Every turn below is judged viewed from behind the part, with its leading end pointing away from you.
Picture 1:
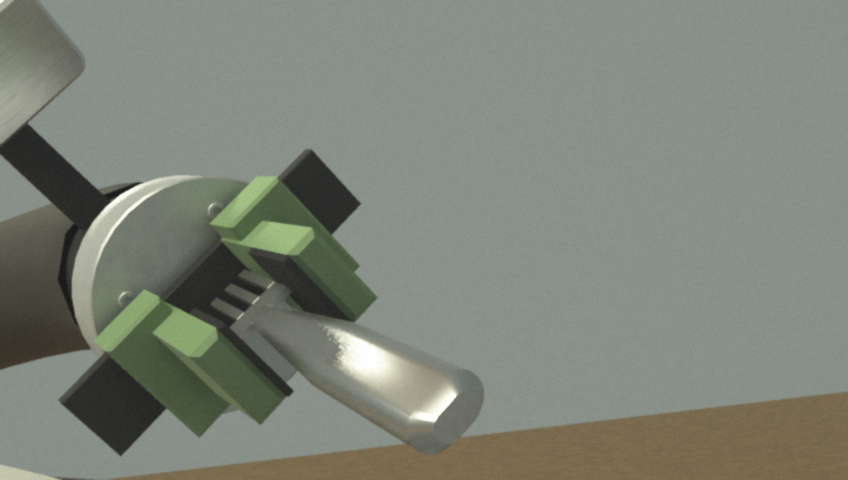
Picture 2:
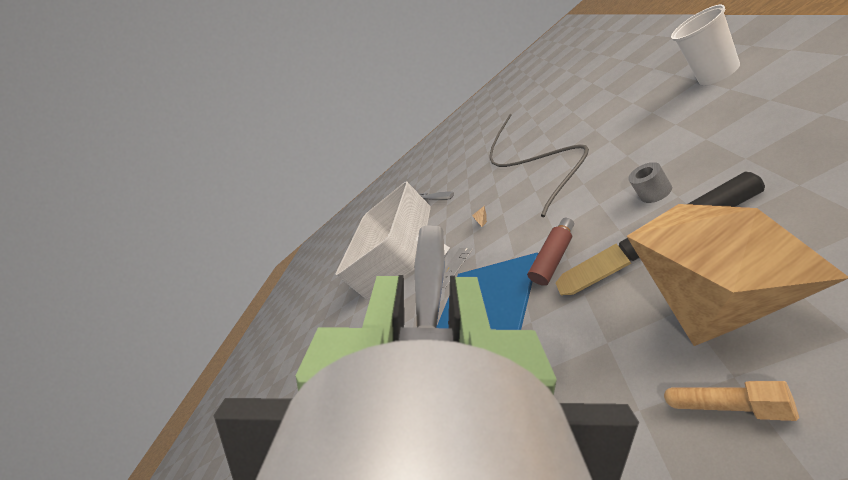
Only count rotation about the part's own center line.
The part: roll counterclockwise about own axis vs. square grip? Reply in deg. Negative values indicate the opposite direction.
0
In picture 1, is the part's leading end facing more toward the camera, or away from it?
Toward
